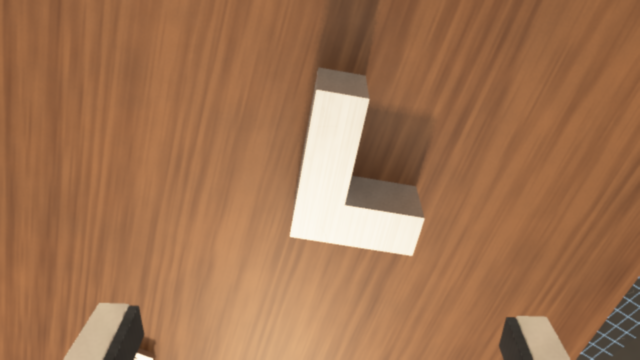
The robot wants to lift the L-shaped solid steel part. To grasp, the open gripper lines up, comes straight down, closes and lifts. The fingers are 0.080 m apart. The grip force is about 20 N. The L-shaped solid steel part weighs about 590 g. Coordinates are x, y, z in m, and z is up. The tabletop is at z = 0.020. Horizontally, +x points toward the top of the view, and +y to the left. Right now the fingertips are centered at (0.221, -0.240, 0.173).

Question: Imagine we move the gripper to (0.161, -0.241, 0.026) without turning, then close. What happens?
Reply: A finger hits the L-shaped solid steel part on the way in.

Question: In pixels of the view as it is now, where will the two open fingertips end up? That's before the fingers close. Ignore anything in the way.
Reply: (251, 202) and (406, 206)

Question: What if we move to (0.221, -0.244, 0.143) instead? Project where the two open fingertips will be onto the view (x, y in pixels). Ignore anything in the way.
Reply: (193, 239) and (488, 248)

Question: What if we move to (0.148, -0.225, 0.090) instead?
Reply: (195, 305) and (383, 311)

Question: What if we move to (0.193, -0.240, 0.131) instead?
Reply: (198, 289) and (450, 297)

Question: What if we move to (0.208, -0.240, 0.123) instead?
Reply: (198, 237) and (451, 244)

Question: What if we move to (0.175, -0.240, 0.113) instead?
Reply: (214, 296) and (435, 303)

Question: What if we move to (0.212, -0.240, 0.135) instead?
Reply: (188, 250) and (460, 259)
